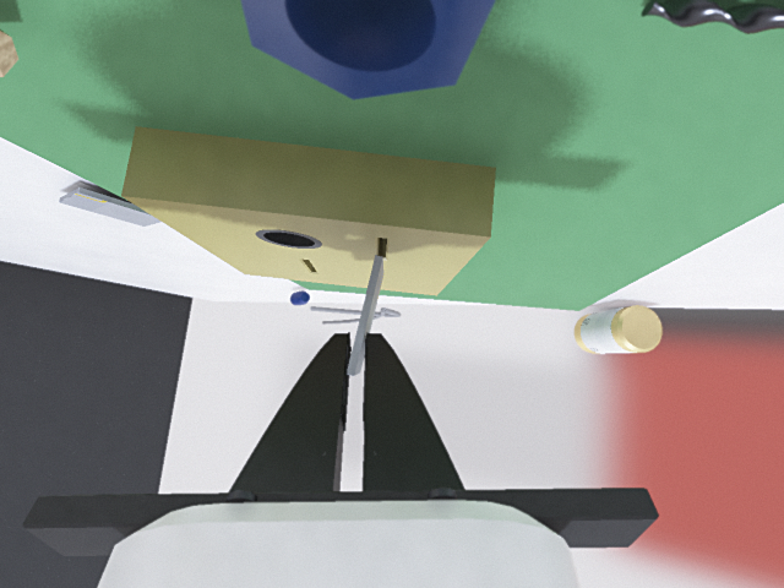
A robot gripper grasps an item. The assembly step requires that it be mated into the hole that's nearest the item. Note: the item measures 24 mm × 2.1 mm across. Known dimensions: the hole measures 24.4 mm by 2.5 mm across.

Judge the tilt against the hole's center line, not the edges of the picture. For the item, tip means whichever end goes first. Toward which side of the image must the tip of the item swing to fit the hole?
Left
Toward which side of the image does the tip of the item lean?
Right
